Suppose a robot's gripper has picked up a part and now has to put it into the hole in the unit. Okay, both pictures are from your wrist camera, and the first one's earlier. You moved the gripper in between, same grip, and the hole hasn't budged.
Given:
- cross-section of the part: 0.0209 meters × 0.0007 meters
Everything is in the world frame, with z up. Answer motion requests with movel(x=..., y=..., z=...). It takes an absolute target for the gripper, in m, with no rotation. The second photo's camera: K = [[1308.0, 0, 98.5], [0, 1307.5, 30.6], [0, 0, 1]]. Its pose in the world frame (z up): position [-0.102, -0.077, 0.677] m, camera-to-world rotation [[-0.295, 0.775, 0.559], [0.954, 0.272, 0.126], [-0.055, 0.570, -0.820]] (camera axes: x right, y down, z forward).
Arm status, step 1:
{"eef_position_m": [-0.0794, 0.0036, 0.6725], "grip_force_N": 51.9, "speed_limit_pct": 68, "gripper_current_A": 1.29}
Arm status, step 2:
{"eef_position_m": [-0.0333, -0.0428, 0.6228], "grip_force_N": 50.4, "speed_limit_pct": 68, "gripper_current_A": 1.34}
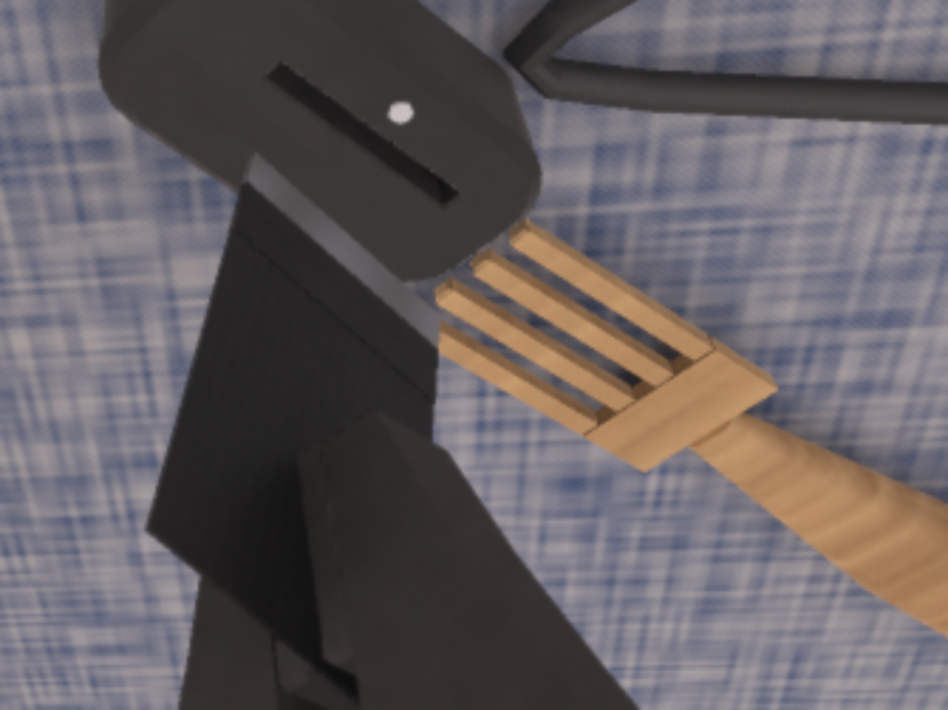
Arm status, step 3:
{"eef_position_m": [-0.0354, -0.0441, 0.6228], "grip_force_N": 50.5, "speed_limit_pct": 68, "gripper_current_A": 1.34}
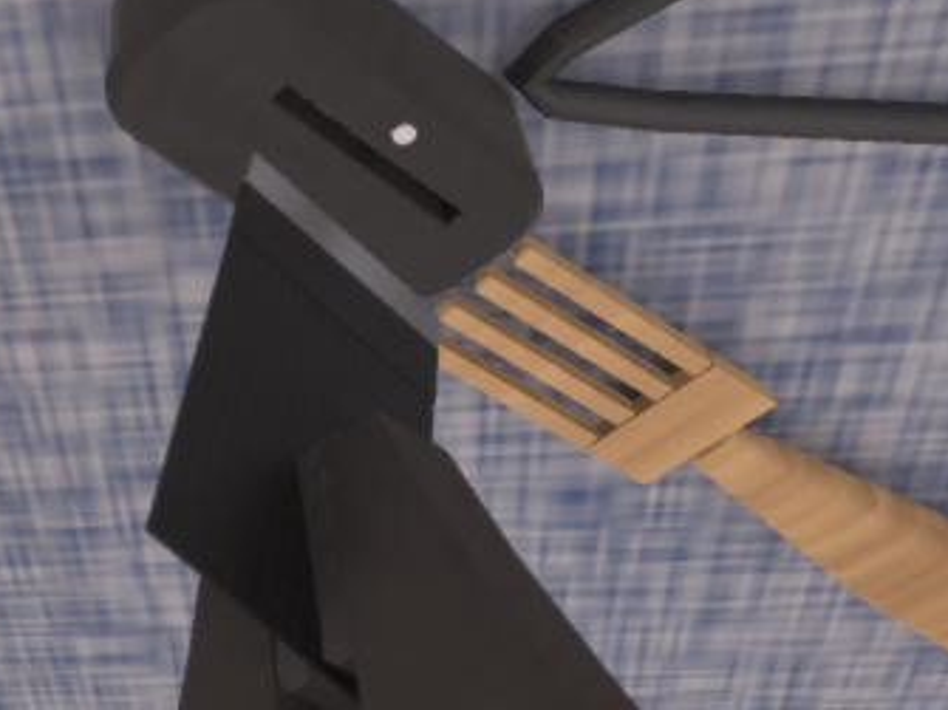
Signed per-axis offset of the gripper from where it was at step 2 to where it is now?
[-0.0021, -0.0013, 0.0000]
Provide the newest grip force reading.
50.5 N
